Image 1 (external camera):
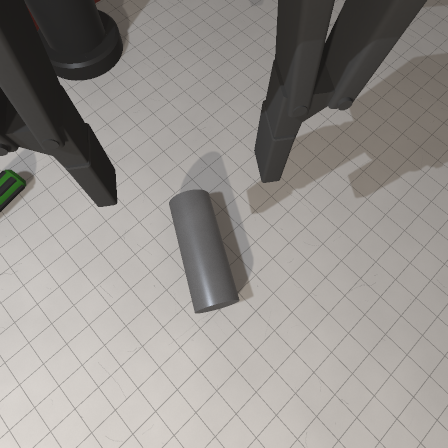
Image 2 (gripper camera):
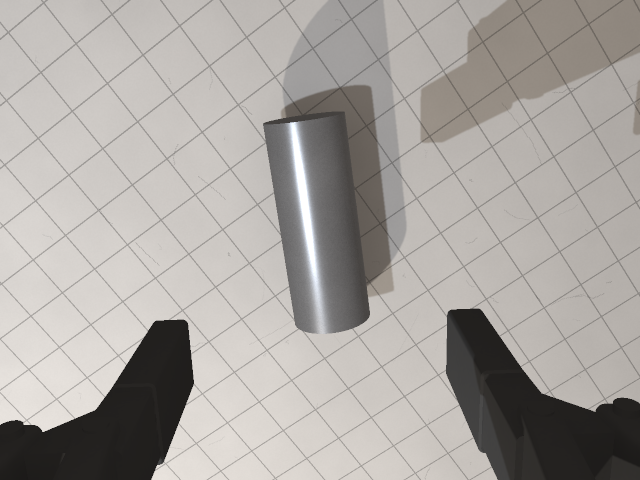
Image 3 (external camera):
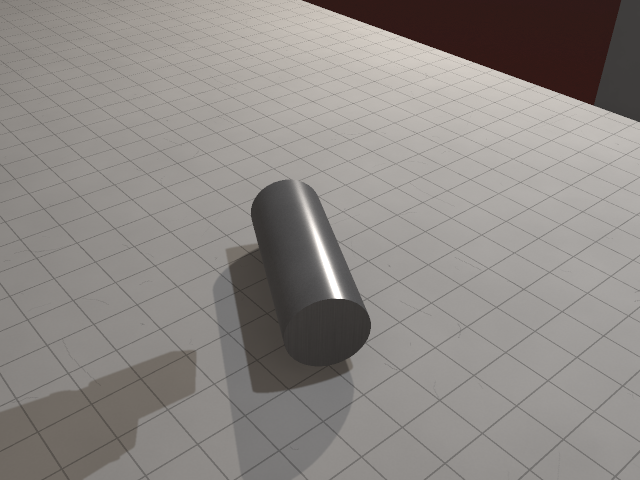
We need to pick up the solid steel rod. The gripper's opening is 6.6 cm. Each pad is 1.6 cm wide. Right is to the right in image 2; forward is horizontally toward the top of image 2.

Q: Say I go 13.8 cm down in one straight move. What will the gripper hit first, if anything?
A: Nothing
